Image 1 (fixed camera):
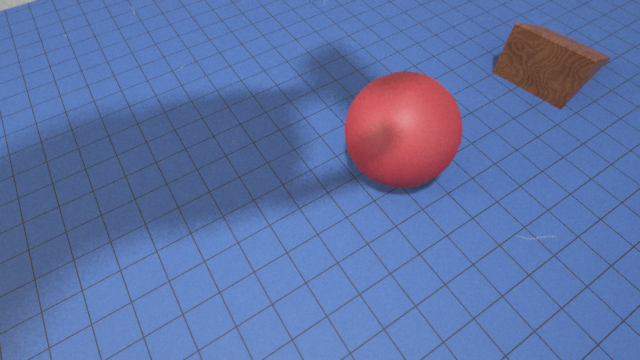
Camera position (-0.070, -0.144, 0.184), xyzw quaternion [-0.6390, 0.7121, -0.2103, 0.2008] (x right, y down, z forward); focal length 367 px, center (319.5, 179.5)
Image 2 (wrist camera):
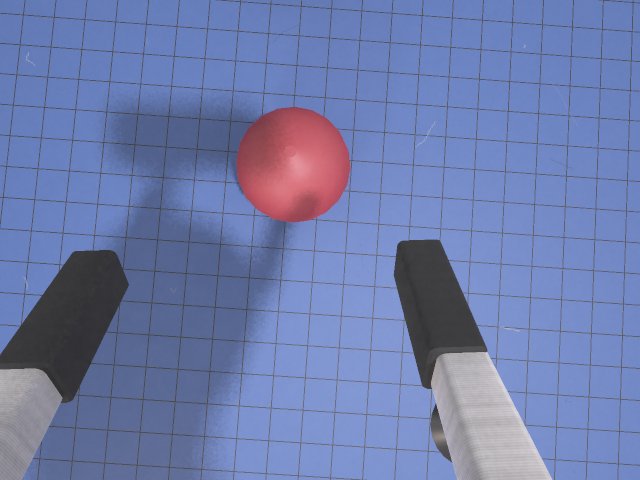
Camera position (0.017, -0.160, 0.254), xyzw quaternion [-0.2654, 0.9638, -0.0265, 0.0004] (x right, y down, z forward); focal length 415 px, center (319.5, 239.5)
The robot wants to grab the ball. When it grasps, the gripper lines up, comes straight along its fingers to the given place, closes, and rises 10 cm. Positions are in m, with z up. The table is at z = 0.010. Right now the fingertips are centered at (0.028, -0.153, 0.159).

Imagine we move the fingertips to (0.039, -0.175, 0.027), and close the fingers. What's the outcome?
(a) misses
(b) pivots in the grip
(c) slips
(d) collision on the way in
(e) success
c

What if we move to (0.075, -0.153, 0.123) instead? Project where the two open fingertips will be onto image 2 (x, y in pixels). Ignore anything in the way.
(49, 190) and (245, 184)

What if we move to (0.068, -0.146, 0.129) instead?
(42, 217) and (249, 211)

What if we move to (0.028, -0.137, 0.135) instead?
(132, 315) and (350, 307)

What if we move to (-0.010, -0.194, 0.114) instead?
(344, 219) and (526, 213)

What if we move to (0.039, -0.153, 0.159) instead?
(83, 244) and (354, 235)

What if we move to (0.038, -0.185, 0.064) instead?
(236, 193) and (371, 189)

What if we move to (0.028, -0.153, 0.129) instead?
(169, 266) and (375, 259)
